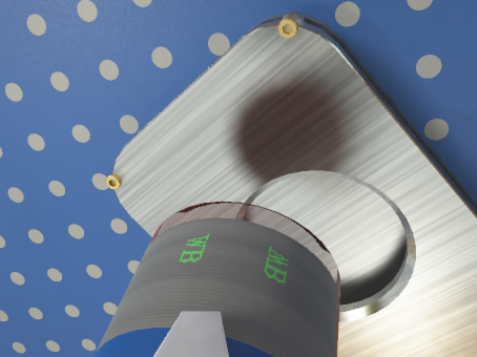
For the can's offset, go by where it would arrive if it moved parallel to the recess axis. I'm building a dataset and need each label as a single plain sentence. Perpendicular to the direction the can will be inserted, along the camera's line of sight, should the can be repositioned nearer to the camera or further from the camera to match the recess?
It should be repositioned further from the camera.
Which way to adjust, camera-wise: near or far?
Far.
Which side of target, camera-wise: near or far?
Near.
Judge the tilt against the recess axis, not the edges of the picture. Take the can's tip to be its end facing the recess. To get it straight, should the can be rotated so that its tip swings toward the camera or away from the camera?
Away from the camera
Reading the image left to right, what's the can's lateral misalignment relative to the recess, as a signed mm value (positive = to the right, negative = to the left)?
-16.7 mm
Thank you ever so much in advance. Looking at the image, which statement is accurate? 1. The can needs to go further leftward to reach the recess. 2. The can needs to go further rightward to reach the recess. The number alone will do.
2
